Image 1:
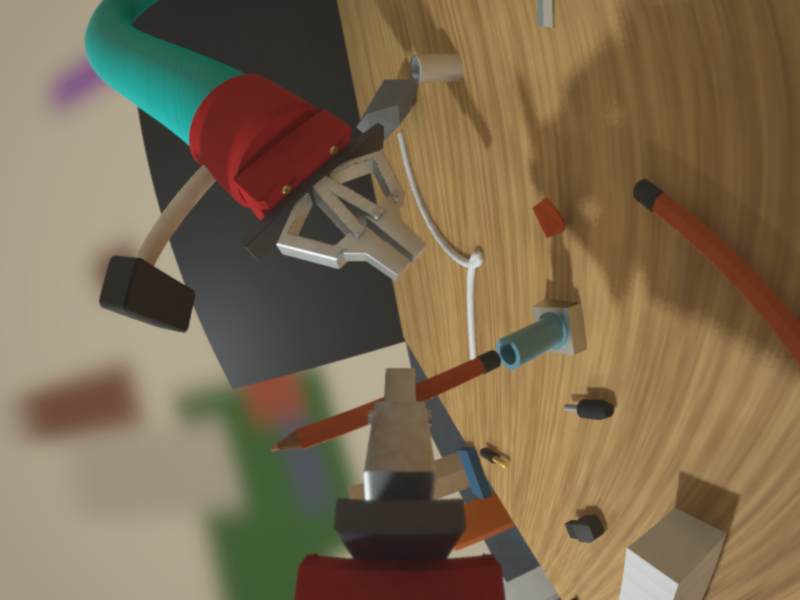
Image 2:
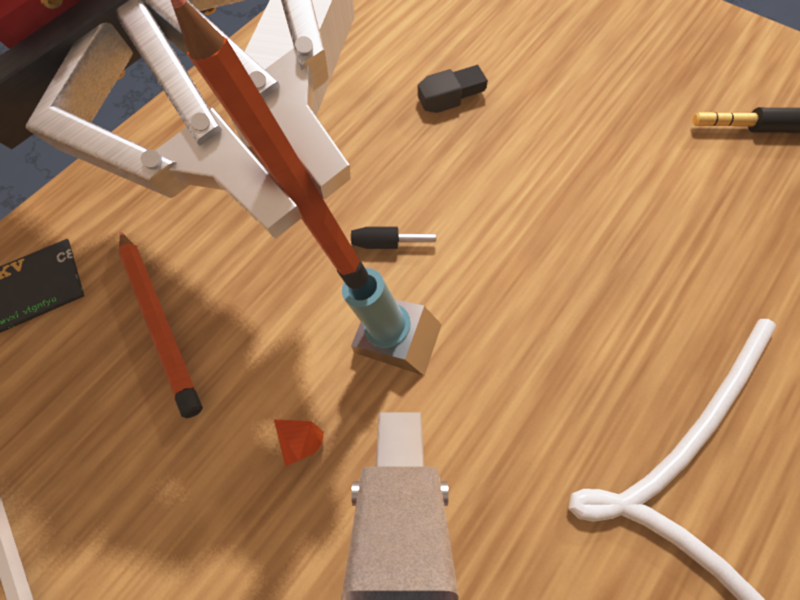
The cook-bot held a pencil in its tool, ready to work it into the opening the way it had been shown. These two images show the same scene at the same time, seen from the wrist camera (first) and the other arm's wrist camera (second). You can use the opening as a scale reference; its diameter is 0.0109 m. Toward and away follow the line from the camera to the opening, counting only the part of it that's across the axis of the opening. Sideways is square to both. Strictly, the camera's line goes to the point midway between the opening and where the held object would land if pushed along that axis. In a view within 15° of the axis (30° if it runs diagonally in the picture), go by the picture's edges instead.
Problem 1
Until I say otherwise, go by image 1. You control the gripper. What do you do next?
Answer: It's lined up and straight, so push it straight in.
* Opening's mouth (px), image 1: (507, 353)
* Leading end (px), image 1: (496, 358)
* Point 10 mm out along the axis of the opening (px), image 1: (491, 361)
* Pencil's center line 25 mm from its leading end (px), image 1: (451, 379)
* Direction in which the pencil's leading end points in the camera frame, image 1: [0.88, -0.27, 0.39]
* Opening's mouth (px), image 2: (362, 287)
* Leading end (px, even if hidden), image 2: (357, 279)
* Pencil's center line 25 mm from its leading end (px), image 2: (331, 238)
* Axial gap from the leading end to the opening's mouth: 0.7 cm
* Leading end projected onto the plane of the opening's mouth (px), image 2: (363, 288)
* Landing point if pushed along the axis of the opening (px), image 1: (506, 352)
